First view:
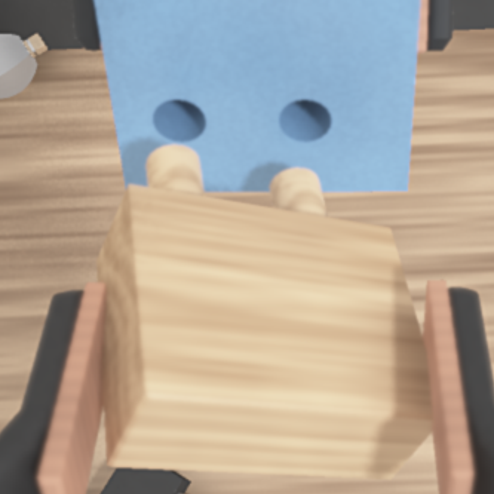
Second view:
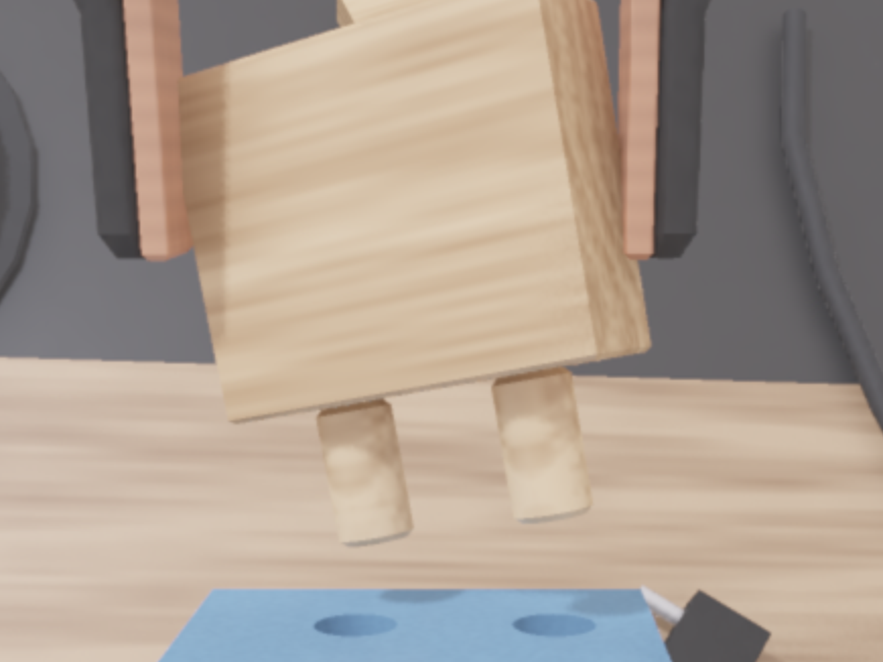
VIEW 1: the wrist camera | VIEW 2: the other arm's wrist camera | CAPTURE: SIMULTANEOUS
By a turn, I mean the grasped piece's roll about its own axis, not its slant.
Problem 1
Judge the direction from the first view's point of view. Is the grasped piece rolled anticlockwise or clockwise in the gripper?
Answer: clockwise
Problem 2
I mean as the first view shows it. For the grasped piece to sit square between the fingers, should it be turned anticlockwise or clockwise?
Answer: anticlockwise
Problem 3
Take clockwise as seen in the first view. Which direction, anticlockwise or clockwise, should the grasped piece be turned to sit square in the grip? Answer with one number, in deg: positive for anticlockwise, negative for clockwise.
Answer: 24
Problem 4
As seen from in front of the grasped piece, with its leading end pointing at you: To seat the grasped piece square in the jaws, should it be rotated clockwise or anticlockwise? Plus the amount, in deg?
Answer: 24° clockwise
